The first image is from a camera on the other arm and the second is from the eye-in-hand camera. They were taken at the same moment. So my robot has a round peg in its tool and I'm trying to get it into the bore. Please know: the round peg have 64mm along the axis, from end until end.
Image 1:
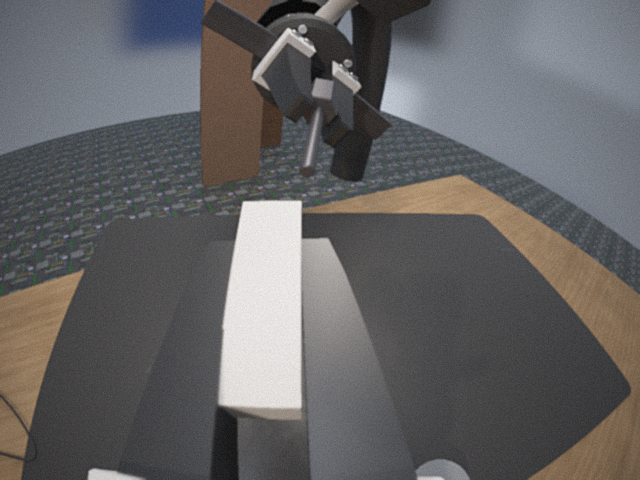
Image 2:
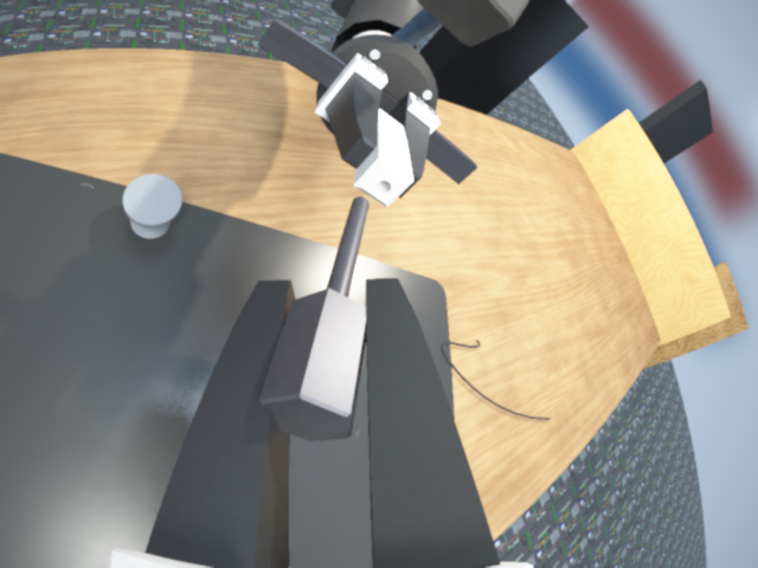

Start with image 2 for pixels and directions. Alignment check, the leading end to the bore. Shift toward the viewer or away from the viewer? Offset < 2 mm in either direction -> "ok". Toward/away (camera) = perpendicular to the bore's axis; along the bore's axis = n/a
away
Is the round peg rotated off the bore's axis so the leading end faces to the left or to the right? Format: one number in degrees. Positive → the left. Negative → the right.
-5.8
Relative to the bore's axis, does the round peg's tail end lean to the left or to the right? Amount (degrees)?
left, 5.8 degrees
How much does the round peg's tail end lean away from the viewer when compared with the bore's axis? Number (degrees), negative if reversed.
-3.6
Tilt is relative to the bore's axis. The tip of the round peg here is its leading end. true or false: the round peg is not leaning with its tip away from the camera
false
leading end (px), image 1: [306, 171]
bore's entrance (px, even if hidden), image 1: [273, 215]
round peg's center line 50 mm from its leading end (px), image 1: [320, 104]
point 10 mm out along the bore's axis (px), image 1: [276, 191]
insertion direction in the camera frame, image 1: [0.03, 0.77, -0.64]
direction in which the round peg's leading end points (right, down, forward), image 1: [-0.09, 0.76, -0.65]
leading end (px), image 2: [360, 203]
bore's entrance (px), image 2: [383, 187]
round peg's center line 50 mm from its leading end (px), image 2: [323, 348]
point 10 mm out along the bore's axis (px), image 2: [384, 203]
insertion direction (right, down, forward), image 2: [0.00, -0.73, 0.69]
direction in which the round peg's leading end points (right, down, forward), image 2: [0.10, -0.68, 0.73]
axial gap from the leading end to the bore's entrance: 18.5 mm
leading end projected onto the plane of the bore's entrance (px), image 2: [362, 171]
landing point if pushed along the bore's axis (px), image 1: [307, 214]
